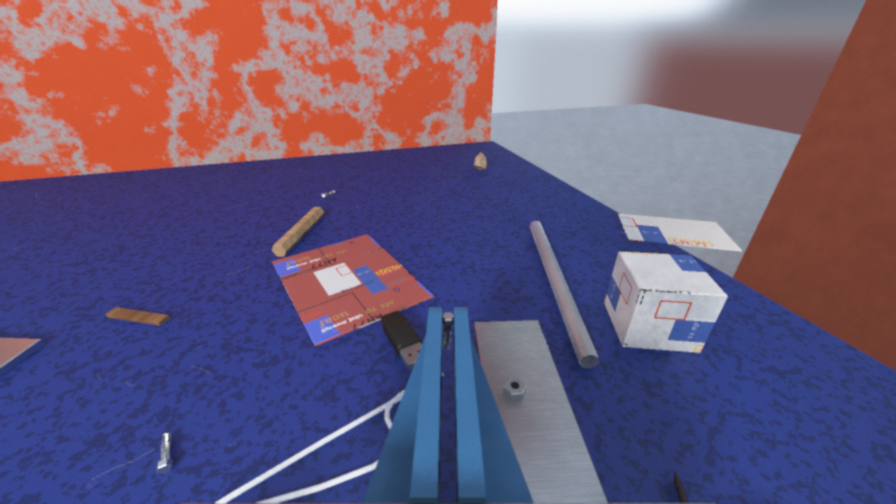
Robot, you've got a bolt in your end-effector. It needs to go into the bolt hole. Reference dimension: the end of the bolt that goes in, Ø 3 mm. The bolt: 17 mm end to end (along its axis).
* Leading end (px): (446, 346)
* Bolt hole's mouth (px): (514, 385)
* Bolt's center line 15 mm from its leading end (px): (448, 319)
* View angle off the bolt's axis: 44.9°
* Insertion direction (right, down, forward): [0.00, 0.86, 0.51]
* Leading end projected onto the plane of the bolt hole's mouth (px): (446, 380)
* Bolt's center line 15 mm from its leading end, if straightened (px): (446, 319)

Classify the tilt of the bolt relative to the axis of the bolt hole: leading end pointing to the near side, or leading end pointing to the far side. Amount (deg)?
Near side, 0.3°

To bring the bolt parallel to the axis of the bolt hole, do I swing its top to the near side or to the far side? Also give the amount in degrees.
Near side, 0.3°
